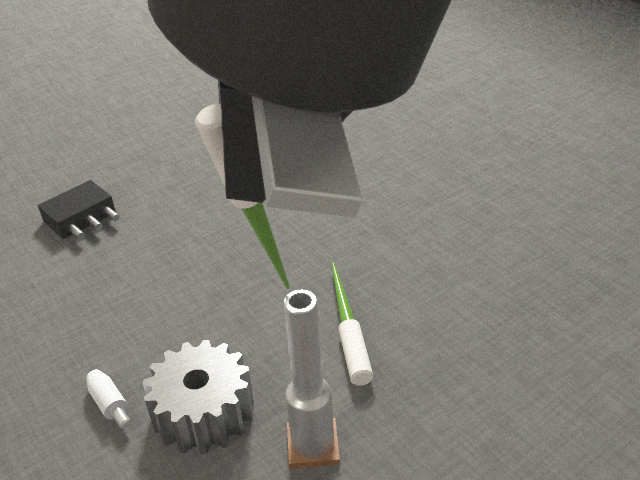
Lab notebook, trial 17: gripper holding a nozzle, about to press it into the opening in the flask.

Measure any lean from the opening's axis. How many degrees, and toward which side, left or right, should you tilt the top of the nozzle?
11 degrees, right
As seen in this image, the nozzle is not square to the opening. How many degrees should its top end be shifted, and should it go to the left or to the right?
11 degrees, to the right
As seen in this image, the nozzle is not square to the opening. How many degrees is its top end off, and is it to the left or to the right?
11 degrees, to the left
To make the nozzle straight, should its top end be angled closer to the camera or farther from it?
It should be angled farther from the camera.
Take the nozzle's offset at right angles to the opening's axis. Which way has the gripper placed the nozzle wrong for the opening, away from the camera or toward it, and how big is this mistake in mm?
Away from the camera, 5.8 mm.
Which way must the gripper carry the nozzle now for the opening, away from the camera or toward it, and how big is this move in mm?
Toward the camera, 5.8 mm.
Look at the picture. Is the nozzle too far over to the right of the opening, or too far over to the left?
left
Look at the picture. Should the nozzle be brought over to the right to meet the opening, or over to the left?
right
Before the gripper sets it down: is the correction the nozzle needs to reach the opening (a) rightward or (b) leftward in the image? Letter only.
a
